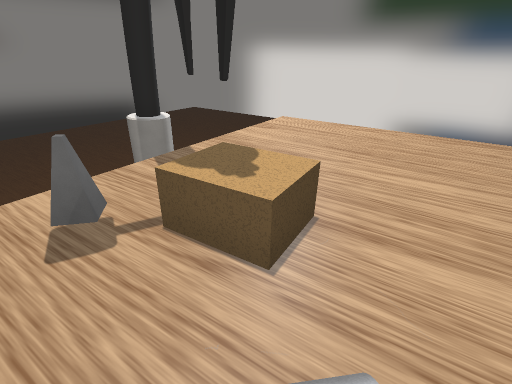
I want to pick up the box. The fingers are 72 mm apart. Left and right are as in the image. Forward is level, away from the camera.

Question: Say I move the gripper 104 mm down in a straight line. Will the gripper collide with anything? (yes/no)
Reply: yes
